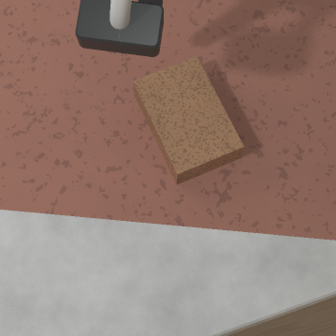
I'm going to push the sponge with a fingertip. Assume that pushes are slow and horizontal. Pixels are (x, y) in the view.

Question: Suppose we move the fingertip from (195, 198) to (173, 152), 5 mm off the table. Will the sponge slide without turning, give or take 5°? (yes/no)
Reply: no
